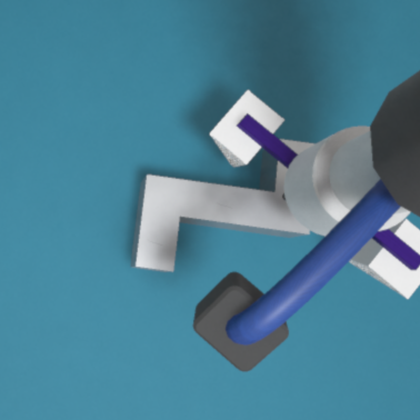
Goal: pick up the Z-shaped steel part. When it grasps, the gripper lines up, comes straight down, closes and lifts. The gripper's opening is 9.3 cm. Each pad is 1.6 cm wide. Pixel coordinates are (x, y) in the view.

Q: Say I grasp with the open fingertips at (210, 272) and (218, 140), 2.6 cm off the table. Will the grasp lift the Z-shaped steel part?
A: Yes
